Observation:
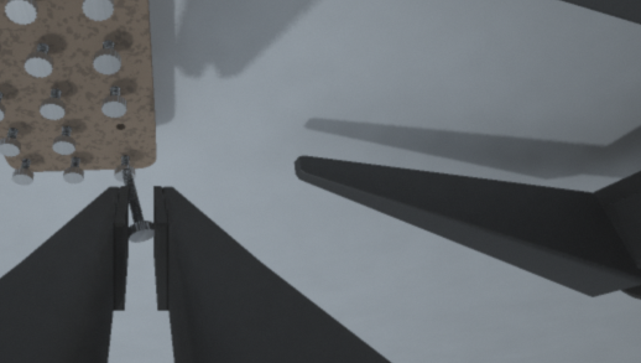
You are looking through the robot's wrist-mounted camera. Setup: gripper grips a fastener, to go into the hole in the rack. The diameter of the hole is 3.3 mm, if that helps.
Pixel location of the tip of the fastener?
(126, 170)

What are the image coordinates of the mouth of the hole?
(120, 126)

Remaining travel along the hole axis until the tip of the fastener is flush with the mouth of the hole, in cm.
1.95 cm

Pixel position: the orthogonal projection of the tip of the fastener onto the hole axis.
(118, 179)

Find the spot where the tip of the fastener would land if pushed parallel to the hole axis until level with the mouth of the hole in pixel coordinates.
(127, 117)

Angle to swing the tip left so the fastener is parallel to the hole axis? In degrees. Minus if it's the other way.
-13.5

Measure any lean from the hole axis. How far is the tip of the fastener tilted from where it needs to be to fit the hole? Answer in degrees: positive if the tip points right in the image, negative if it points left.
-13.5°

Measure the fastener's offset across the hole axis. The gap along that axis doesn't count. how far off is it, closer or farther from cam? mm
closer, 4.9 mm

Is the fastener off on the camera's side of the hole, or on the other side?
the camera's side

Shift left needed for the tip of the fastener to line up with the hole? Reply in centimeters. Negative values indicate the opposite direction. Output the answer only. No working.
0.21

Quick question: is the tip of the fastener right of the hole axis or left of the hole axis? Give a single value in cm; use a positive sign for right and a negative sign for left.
0.21
